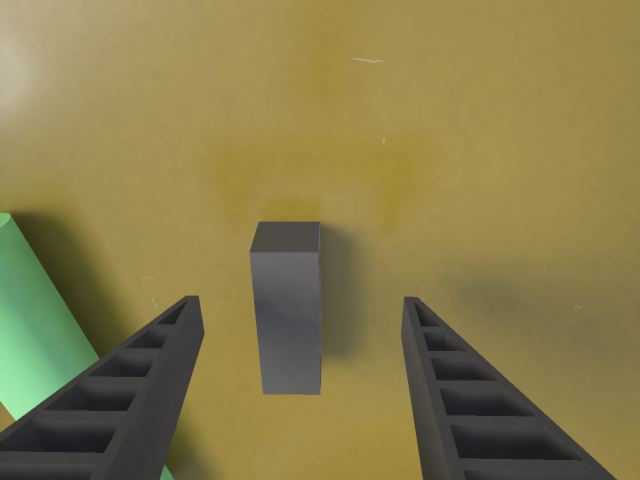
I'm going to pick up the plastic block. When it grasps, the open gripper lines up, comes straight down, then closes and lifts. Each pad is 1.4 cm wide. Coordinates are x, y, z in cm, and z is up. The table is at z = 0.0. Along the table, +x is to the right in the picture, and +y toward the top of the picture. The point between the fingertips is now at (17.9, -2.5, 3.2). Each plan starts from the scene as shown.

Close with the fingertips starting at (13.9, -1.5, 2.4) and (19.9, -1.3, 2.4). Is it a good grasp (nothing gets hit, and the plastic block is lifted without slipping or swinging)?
No.

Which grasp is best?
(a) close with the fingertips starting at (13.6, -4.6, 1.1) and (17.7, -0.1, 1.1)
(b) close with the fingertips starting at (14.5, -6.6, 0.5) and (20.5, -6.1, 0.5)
(b)

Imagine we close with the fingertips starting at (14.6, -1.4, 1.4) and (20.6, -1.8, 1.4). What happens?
It's held firmly, and lifts cleanly.

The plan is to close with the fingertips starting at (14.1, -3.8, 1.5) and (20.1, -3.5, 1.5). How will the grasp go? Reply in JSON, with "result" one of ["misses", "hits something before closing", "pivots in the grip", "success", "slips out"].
{"result": "success"}

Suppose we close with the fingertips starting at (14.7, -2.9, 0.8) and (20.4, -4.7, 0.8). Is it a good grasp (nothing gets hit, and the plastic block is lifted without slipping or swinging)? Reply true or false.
true

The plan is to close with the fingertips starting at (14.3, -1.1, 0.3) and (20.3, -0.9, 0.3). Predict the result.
It's held firmly, and lifts cleanly.

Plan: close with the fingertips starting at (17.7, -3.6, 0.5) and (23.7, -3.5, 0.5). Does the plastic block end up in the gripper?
No.

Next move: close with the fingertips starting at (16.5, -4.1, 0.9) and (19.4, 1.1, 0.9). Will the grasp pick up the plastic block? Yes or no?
No
